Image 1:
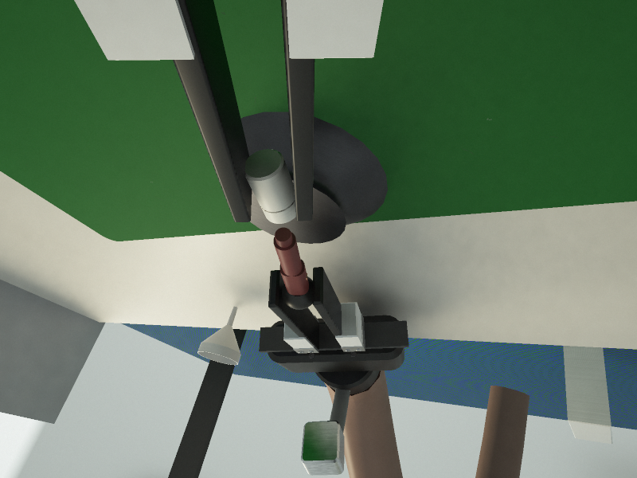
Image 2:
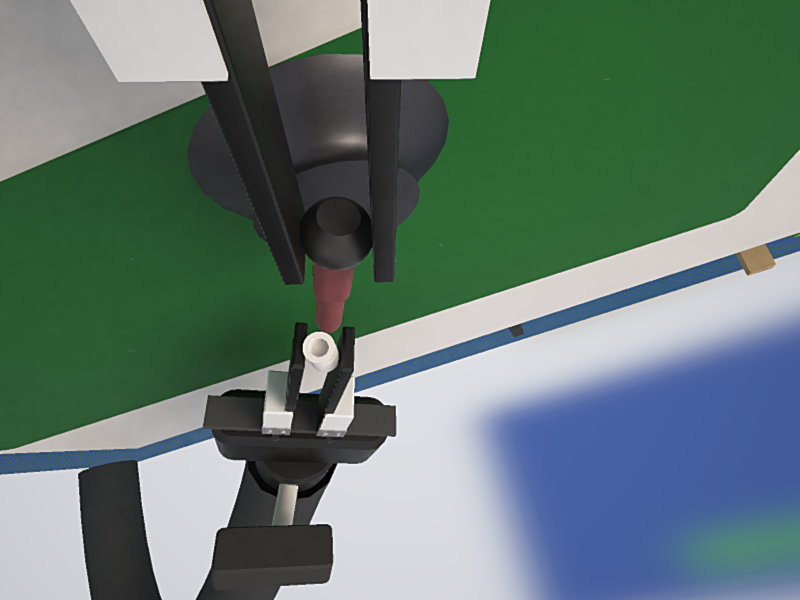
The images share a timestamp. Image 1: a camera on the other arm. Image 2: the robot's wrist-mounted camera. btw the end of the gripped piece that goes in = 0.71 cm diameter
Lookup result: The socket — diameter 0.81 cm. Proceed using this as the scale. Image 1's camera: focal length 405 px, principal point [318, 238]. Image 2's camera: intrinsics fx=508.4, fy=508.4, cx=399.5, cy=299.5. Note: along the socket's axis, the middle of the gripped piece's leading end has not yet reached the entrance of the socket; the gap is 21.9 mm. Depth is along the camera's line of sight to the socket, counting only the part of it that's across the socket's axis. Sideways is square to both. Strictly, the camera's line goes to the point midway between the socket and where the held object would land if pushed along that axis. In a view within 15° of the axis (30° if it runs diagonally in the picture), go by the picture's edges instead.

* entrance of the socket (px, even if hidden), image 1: [282, 208]
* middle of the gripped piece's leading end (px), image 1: [282, 234]
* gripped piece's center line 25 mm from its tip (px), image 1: [290, 259]
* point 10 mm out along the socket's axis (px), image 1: [289, 224]
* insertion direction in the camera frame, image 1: [-0.20, -0.55, -0.81]
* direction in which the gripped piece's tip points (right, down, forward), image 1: [-0.06, -0.46, -0.88]
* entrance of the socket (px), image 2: [318, 347]
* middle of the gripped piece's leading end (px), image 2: [328, 325]
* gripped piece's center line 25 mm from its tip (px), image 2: [330, 299]
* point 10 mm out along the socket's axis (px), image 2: [315, 342]
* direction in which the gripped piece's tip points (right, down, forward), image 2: [-0.16, 0.40, 0.90]
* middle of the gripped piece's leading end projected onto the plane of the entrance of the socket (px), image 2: [333, 338]
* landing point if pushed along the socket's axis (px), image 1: [267, 202]
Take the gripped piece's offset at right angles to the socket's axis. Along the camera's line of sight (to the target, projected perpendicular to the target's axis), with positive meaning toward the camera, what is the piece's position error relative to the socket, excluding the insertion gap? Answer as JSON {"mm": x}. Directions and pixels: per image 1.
{"mm": -6.1}
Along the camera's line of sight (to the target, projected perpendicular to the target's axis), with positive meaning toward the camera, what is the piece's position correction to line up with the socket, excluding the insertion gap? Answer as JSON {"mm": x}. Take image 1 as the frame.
{"mm": 6.1}
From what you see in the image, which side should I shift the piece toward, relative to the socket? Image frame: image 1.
The right
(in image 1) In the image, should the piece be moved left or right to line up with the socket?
Right
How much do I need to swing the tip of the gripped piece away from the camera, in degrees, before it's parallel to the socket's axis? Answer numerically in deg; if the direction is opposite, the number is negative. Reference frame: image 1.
+9
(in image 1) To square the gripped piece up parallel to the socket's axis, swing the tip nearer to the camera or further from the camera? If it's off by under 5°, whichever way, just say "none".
further
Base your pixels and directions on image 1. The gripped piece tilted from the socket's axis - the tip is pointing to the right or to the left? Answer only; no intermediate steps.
right
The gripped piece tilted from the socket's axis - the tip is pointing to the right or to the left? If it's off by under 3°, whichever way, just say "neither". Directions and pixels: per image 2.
left
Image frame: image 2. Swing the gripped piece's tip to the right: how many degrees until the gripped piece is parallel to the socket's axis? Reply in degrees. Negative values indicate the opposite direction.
+8
